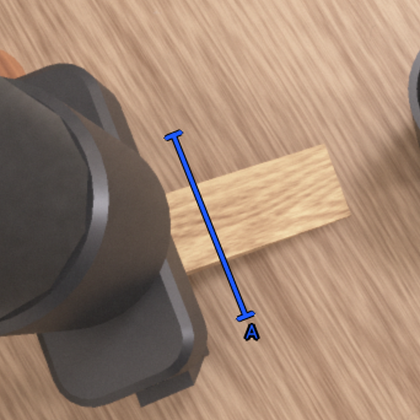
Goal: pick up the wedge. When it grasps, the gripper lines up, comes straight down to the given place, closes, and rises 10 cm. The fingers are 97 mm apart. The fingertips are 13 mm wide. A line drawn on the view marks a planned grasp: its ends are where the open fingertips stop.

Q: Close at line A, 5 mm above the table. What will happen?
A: It's held firmly, and lifts cleanly.
